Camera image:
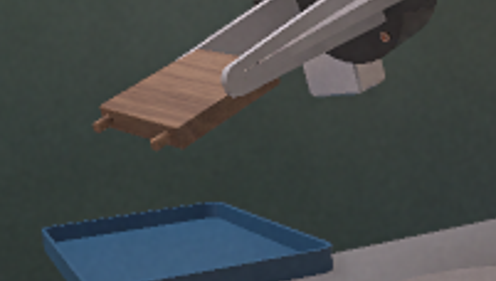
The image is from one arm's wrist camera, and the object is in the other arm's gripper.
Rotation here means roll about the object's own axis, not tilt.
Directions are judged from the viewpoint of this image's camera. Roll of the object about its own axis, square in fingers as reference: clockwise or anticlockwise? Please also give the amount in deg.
clockwise, 15°
